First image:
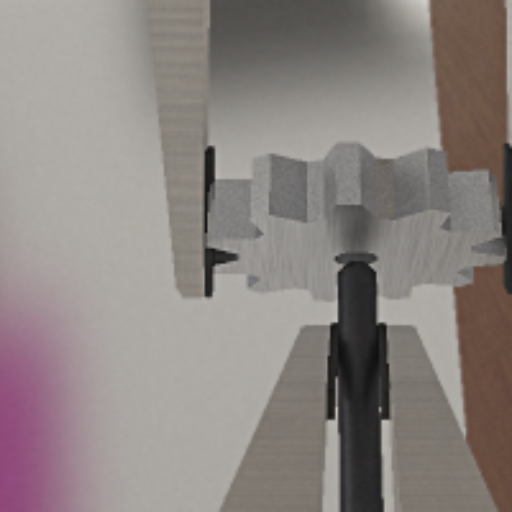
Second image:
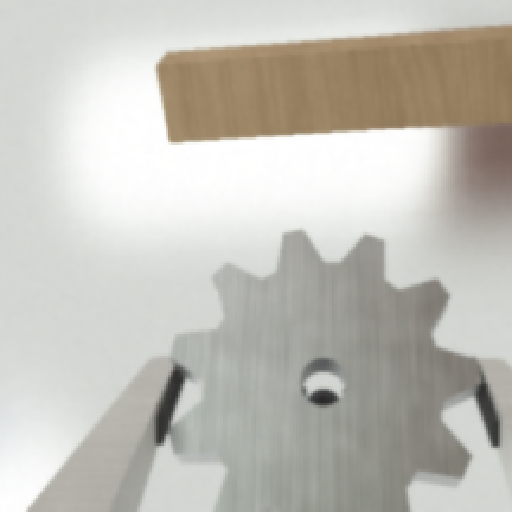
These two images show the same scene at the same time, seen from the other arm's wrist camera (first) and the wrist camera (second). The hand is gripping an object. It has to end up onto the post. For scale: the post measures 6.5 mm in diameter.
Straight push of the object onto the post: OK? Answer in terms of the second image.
Not yet. Move the object 1.6 mm down in the image. Then push it straight on.
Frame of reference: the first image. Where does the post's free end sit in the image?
(356, 263)
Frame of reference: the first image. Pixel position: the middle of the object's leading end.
(356, 258)
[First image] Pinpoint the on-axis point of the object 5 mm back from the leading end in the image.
(355, 229)
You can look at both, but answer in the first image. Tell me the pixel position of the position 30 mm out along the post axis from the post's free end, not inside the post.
(353, 98)
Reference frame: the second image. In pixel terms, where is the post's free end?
(323, 406)
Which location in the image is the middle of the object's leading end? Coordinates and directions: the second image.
(323, 395)
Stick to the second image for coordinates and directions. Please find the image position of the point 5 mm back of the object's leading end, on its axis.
(323, 388)
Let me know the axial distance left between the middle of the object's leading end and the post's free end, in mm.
1.3
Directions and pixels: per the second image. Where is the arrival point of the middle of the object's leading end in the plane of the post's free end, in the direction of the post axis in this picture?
(323, 396)
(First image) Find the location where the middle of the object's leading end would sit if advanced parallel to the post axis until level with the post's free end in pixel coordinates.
(356, 266)
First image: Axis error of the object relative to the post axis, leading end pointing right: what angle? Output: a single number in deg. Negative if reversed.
0
